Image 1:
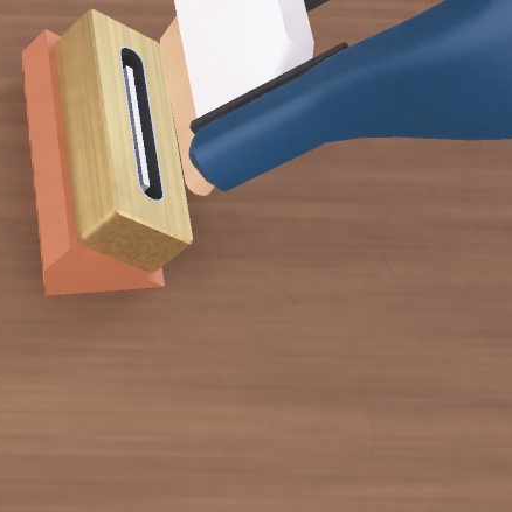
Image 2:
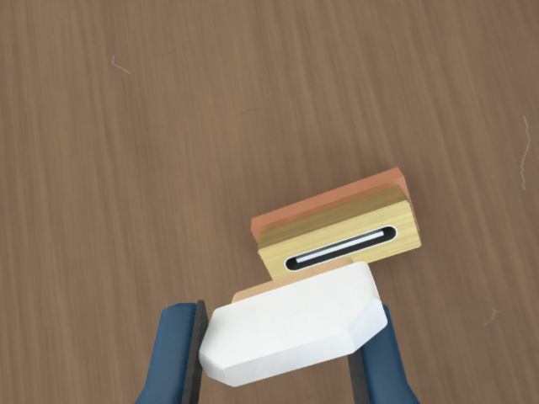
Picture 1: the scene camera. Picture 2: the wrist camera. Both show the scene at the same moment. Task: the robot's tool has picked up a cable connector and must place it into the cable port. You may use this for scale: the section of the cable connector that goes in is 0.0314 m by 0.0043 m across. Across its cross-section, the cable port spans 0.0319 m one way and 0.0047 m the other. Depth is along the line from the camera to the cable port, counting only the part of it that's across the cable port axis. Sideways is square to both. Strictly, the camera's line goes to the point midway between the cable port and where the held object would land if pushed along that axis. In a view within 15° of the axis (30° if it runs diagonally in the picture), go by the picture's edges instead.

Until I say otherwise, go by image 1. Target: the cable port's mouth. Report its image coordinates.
(141, 121)

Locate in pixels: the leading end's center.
(183, 114)

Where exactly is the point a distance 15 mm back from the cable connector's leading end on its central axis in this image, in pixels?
(233, 47)

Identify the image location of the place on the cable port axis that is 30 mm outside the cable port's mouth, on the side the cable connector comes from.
(268, 9)

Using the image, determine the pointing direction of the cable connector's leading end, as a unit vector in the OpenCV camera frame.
[-0.47, 0.53, 0.70]

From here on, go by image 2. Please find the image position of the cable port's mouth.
(339, 249)

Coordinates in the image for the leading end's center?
(292, 281)

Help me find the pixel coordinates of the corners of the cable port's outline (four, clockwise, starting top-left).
(284, 259), (392, 224), (396, 237), (290, 272)

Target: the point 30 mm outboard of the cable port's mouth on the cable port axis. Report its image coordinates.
(359, 330)

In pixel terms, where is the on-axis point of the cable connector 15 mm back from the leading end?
(290, 316)

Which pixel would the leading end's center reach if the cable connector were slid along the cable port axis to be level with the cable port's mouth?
(290, 246)

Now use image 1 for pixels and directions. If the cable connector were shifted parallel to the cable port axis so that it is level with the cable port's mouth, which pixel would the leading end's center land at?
(120, 168)

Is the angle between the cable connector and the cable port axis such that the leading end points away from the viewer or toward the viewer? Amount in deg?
8° away

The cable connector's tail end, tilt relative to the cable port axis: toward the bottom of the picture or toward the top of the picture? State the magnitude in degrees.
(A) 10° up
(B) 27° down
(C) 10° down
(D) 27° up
A

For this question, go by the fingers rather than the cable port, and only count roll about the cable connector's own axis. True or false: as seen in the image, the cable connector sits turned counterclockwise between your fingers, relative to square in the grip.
True

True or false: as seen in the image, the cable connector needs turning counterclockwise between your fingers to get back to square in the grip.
False

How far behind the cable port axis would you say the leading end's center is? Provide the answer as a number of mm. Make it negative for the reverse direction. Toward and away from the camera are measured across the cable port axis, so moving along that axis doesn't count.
-13

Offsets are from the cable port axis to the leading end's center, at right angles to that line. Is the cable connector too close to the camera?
Yes.

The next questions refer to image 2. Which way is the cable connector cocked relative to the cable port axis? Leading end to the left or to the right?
Right
